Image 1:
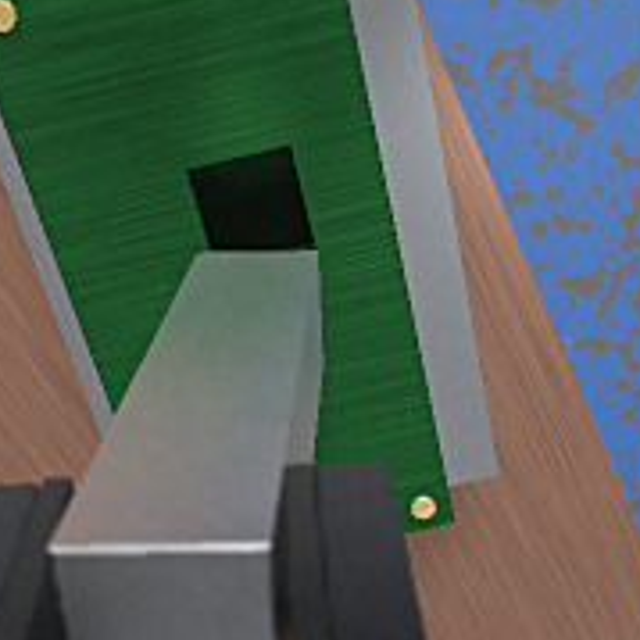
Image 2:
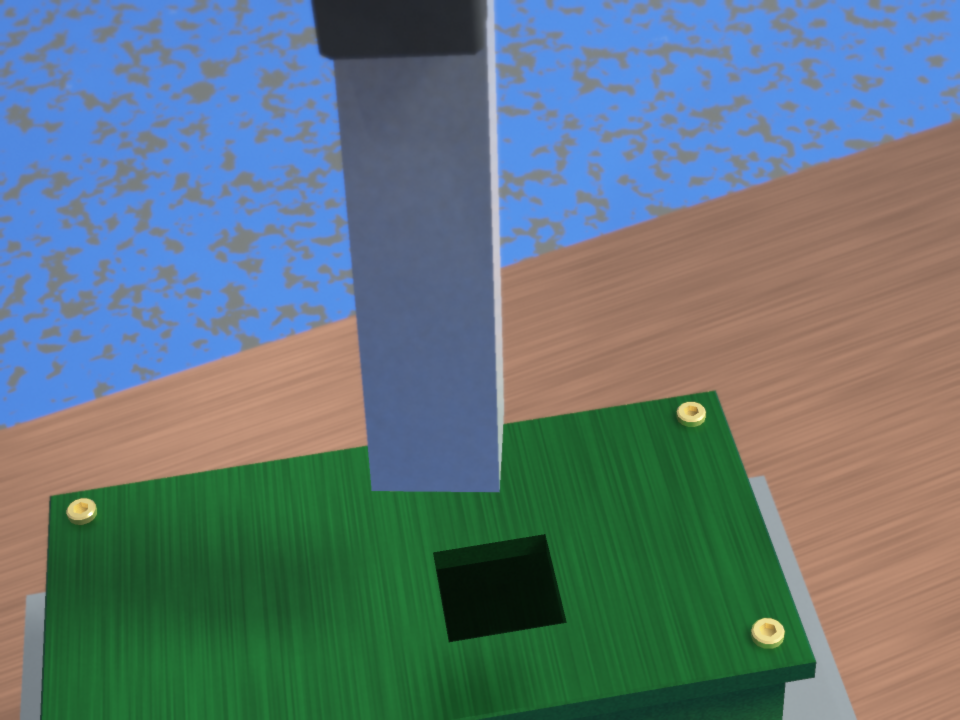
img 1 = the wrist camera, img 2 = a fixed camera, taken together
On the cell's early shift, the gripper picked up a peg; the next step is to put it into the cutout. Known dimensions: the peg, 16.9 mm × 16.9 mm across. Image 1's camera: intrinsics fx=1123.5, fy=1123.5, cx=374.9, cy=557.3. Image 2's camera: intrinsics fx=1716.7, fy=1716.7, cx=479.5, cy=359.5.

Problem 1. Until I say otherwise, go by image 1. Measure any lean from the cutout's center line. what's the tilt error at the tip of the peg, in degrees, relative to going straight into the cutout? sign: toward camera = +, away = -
-1.8°
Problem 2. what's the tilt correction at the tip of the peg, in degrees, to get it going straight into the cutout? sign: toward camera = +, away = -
+1.8°
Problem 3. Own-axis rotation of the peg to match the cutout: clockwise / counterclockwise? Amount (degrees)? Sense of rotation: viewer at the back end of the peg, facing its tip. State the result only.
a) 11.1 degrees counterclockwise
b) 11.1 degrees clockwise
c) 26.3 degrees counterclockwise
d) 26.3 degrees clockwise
a
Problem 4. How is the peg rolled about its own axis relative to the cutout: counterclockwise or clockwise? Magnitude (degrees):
clockwise, 11.1 degrees
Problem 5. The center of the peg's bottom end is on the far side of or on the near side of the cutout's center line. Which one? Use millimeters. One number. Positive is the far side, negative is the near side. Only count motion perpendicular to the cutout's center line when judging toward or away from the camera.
6.0
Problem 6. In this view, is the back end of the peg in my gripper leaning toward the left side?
Yes
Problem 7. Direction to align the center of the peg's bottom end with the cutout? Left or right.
left
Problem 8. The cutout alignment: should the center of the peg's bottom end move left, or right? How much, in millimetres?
left, 1.4 mm
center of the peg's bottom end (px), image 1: [262, 310]
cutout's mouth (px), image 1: [252, 210]
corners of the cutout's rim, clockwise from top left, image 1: [185, 170], [290, 144], [316, 249], [216, 273]
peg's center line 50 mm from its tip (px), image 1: [221, 458]
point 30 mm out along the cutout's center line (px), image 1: [252, 268]
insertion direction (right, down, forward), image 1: [-0.09, -0.53, 0.84]
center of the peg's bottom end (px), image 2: [439, 451]
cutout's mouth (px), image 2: [498, 586]
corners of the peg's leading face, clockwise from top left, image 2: [383, 410], [504, 411], [499, 494], [371, 492]
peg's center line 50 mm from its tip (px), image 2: [421, 131]
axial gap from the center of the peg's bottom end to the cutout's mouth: 30.2 mm
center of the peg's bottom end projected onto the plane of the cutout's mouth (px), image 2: [457, 592]
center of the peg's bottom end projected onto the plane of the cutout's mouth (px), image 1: [261, 247]
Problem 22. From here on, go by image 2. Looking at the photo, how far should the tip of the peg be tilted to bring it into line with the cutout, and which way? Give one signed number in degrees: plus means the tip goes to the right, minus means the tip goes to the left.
2.8°
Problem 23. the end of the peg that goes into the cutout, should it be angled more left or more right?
right
